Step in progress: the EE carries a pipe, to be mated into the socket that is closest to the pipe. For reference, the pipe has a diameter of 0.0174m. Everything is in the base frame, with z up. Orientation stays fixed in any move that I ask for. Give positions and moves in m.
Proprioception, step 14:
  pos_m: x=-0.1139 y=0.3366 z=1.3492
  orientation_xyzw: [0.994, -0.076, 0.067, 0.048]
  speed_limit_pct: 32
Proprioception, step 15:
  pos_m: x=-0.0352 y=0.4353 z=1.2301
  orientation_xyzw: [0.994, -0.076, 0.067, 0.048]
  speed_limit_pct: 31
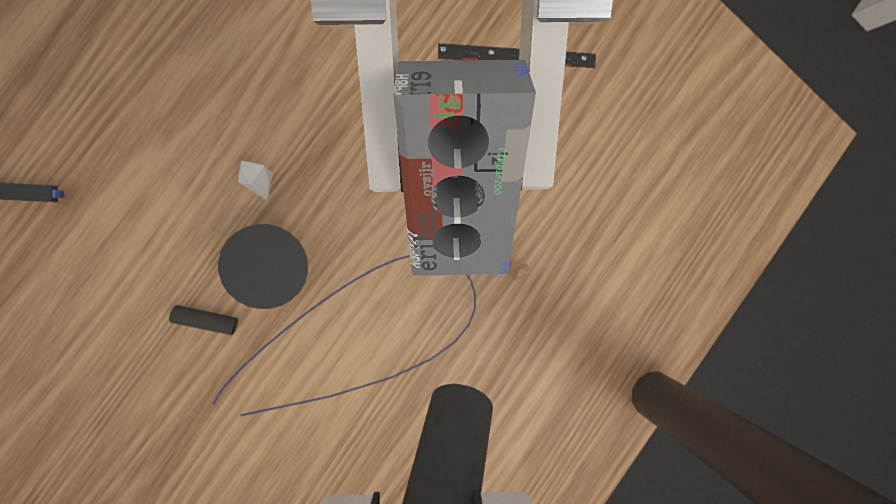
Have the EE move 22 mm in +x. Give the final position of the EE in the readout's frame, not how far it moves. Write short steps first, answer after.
Now at x=-0.0352 y=0.4353 z=1.2301
Move by x=0.0220 y=0.0000 z=0.0000
x: -0.0352 + 0.0220 = -0.0132
y: 0.4353 + 0.0000 = 0.4353
z: 1.2301 + 0.0000 = 1.2301
Final answer: x=-0.0132 y=0.4353 z=1.2301

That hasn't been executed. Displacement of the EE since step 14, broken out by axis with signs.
x=0.0787 y=0.0987 z=-0.1191

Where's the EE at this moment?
x=-0.0352 y=0.4353 z=1.2301
